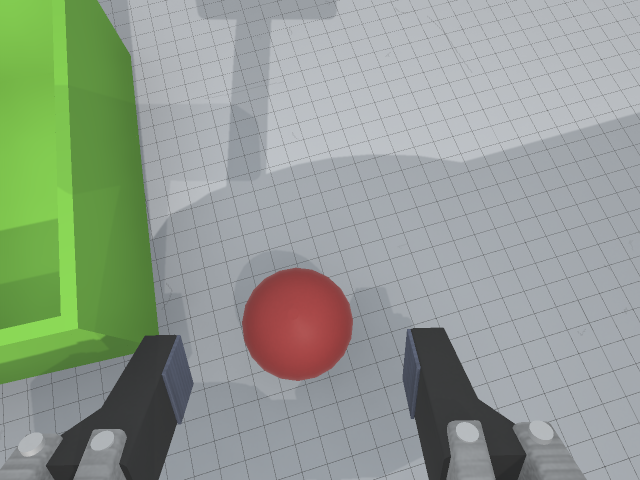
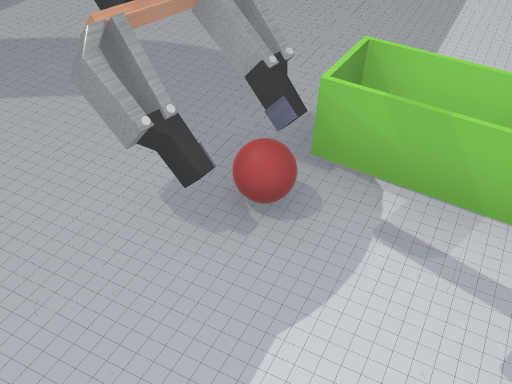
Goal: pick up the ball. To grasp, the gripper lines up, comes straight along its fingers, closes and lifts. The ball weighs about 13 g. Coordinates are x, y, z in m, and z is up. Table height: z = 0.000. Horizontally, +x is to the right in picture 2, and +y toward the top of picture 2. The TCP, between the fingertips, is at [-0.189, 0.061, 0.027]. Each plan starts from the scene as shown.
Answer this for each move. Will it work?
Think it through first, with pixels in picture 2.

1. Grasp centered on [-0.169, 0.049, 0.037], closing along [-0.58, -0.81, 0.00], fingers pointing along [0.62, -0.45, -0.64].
Open fingertips: [253, 175] and [320, 119]
Their height above the table: 0.037 m
Way in: clear.
The fingers overlap it by 0.008 m from their tips.
They meet a corner or a slope.
That's too steep for friction to hold.
Answer: No

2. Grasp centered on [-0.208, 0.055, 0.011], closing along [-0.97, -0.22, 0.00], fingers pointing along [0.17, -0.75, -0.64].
Open fingertips: [156, 183] and [270, 170]
Their height above the table: 0.011 m
Way in: a finger hits the ball at [269, 140].
Answer: No

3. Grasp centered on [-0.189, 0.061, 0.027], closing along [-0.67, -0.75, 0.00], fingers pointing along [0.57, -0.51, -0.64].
Open fingertips: [207, 173] and [286, 124]
Their height above the table: 0.027 m
Way in: clear.
The fingers overlap it by 0.003 m from their tips.
They meet a corner or a slope.
That's too steep for friction to hold.
Answer: No
